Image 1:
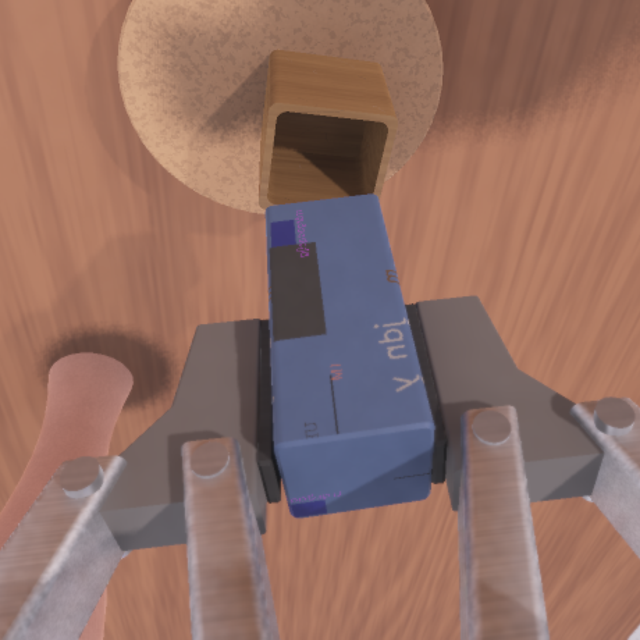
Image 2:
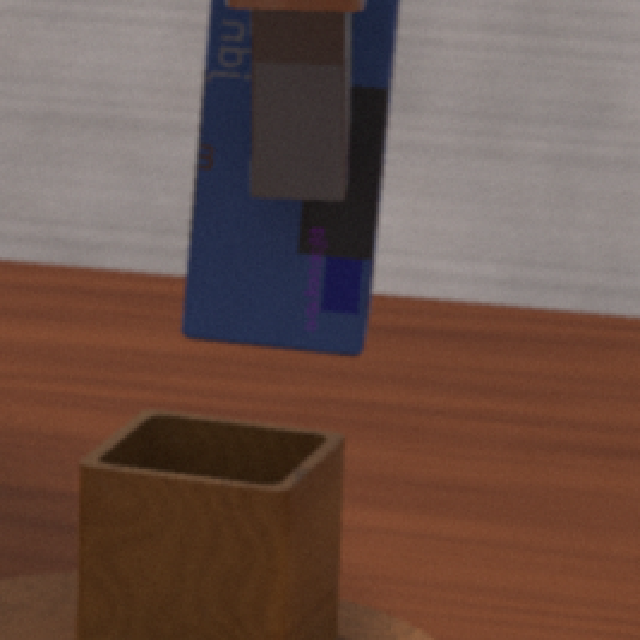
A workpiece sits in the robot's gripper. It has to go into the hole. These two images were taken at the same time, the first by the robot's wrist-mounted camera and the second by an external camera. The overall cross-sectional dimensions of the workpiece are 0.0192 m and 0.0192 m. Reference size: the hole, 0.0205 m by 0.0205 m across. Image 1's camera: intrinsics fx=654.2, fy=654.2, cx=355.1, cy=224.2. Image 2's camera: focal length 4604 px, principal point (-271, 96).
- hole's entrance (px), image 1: (326, 164)
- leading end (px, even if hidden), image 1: (325, 239)
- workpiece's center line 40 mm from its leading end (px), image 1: (354, 444)
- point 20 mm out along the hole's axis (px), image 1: (333, 231)
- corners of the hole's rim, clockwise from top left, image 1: (277, 110), (390, 123), (368, 212), (266, 203)
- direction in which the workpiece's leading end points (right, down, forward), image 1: [-0.13, -0.65, 0.75]
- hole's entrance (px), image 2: (213, 449)
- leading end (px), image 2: (276, 327)
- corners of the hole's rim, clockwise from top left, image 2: (93, 462), (153, 413), (331, 435), (276, 486)
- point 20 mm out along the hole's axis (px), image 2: (219, 270)
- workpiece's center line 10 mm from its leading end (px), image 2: (284, 236)
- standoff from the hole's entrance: 14 mm
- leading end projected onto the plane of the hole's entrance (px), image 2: (271, 456)
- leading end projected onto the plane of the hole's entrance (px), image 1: (321, 193)
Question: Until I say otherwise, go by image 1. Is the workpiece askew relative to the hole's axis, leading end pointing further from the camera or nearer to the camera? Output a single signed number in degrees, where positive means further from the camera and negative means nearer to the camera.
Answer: -3
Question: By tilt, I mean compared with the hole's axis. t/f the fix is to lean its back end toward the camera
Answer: true
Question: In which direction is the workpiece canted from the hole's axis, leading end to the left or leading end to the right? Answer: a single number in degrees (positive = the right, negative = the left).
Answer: -1
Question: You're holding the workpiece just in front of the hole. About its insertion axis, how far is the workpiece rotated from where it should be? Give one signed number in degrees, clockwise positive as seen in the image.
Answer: -13°
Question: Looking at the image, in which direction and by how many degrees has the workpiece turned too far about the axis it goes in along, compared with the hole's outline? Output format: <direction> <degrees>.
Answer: counterclockwise 13
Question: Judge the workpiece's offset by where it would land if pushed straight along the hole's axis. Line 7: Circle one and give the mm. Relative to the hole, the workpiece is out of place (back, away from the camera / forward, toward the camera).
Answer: Back, away from the camera, 6 mm
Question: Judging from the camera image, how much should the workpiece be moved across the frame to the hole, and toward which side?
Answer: 2 mm toward the right
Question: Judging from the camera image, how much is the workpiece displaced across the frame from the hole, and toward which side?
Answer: 2 mm toward the left
